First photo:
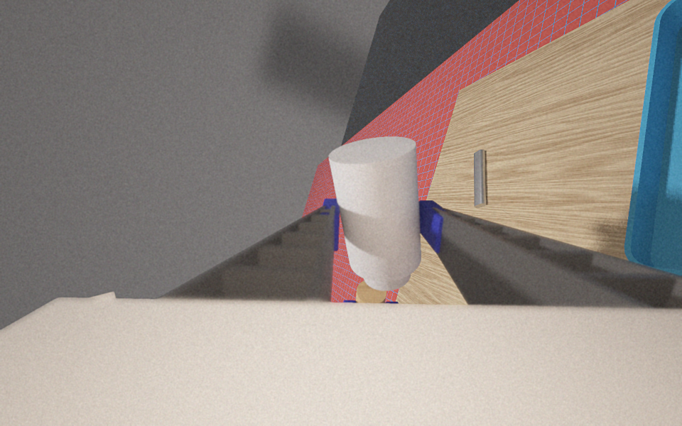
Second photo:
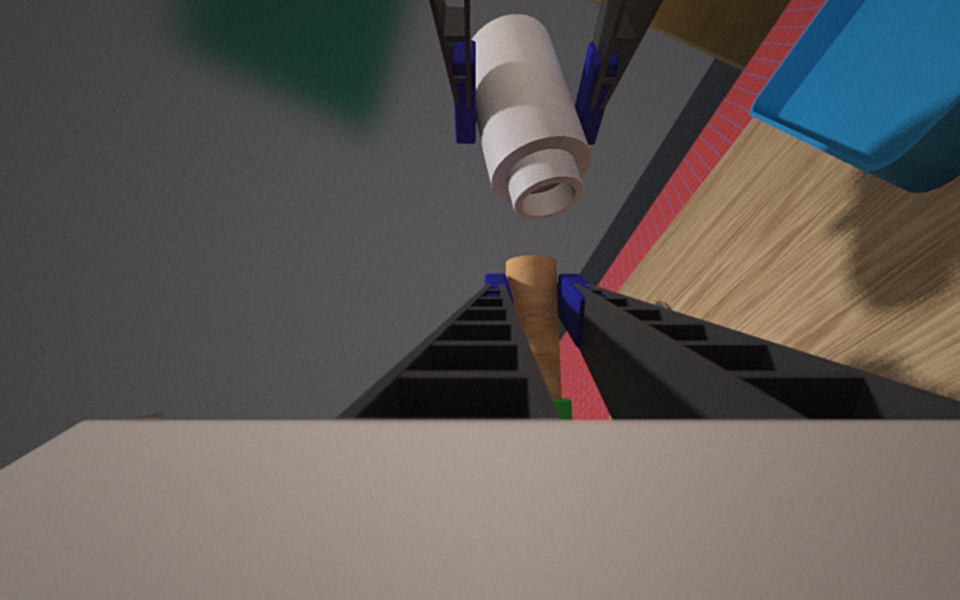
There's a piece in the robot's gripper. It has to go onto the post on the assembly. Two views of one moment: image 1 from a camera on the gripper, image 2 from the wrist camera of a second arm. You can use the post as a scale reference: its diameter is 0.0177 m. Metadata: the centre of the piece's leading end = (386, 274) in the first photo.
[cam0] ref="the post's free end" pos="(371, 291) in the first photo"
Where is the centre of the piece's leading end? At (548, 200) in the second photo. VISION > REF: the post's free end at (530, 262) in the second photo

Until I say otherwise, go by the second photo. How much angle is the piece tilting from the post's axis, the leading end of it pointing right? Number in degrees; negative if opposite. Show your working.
Leading end at (548, 200)
50 mm back along its center line: (517, 93)
If it were straight, that would be at (544, 76)
The difference has a component of 27.7 px left
At about 2.64 px/mm, that's 27.7 / 2.64 = 10.5 mm
Its back end leans asin(10.5 / 50) = 12° that way, so its leading end points right
Final answer: 12
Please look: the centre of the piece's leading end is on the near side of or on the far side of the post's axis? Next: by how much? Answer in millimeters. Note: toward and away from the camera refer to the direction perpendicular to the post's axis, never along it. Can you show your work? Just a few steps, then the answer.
The second photo: leading end at (548, 200), post at (530, 262)
The first photo: leading end at (386, 274), post at (371, 291)
Let g be the gap along the axis, d the offset away from the second photo's camera, and s the offset to the right in the second photo
s ≈ 6.8 mm
In the second photo it looks 21.5 mm out along the axis: 0.96 g - 0.28 d + 0.01 s = 21.5
In the first photo it looks 9.9 mm out along the axis: 0.61 g + 0.79 d = 9.9
Solving: g = 21.2 mm, d = -3.8 mm
Final answer: Near side, 3.8 mm
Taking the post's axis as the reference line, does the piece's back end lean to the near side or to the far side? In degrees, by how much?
Far side, 7 degrees
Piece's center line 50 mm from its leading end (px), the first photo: (376, 188)
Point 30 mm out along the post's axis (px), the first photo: (375, 255)
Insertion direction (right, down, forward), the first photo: [-0.01, 0.80, 0.60]
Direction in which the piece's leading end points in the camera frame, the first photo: [0.17, 0.87, 0.46]
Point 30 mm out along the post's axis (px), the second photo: (528, 184)
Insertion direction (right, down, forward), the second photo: [0.00, 0.98, -0.19]
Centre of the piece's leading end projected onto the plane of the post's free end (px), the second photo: (550, 258)
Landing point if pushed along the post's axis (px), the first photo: (382, 298)
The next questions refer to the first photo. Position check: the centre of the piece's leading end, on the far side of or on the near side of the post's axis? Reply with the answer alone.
Near side
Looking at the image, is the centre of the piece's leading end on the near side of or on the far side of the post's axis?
Near side
